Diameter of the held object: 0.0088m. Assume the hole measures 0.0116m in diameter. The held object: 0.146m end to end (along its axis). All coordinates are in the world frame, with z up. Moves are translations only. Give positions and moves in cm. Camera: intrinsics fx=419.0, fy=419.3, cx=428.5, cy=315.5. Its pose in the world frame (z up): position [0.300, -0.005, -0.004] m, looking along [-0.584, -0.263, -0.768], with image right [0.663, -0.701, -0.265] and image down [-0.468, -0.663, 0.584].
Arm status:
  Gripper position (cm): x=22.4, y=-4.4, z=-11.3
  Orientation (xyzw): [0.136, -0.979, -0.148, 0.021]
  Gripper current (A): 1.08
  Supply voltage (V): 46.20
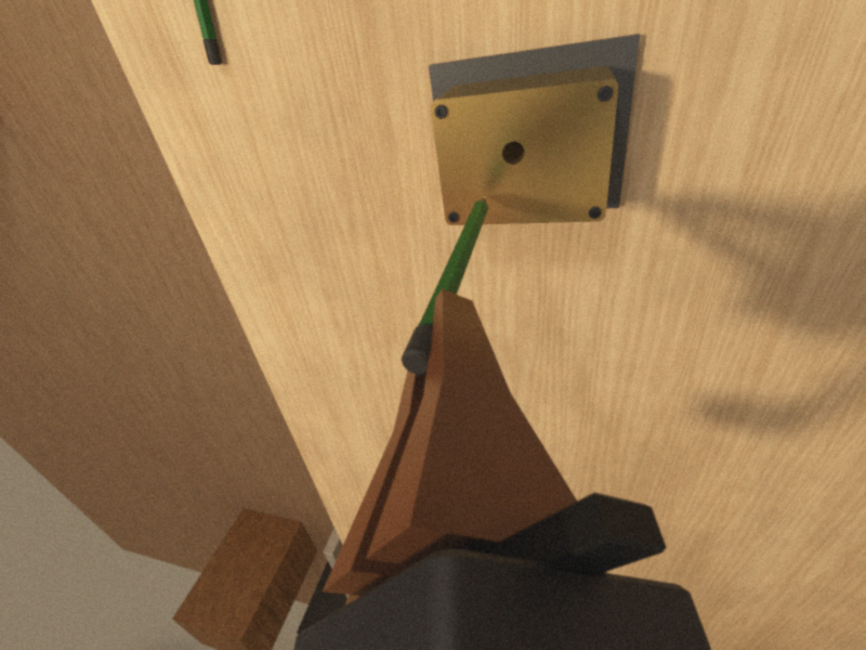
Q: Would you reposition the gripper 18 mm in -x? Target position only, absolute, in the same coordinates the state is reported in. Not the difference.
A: x=20.6, y=-4.4, z=-11.3
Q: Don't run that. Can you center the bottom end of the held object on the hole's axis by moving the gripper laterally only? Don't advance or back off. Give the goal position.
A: x=25.0, y=-3.6, z=-11.3
